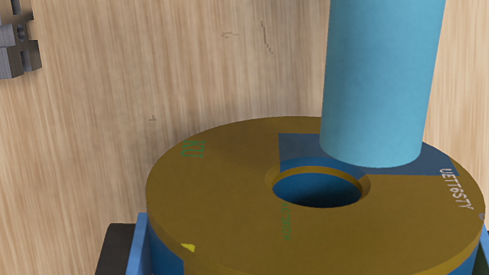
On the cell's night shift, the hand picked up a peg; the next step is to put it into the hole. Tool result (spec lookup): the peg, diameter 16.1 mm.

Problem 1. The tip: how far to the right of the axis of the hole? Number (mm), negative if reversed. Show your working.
Tip at (369, 144), hole at (317, 180)
Gap along the axis ≈ 10.4 mm
Pushed straight in, it lands at (362, 200)
Its miss has a component of 46.9 px to the right
Scale that way ≈ 5.82 px/mm
Offset = 46.9 / 5.82 = 8.1 mm
Answer: 8.1

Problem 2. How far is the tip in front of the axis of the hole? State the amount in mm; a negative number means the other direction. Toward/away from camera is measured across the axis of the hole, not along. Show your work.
Tip at (369, 144), hole at (317, 180)
Gap along the axis ≈ 10.4 mm
Pushed straight in, it lands at (362, 200)
Its miss has a component of 15.1 px toward the viewer
Scale that way ≈ 2.82 px/mm
Offset = 15.1 / 2.82 = 5.4 mm
Answer: 5.4

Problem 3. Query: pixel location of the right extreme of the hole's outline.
(363, 184)

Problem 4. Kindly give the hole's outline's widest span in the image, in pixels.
92 px

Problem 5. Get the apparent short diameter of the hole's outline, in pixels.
44 px

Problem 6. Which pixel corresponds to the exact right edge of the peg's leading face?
(420, 148)

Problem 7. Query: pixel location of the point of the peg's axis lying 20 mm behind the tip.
(384, 19)

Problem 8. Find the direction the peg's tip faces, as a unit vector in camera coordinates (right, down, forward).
[-0.01, 0.87, 0.50]

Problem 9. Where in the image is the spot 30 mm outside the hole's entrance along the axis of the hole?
(330, 10)

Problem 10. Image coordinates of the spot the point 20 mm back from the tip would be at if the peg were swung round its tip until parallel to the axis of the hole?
(384, 19)
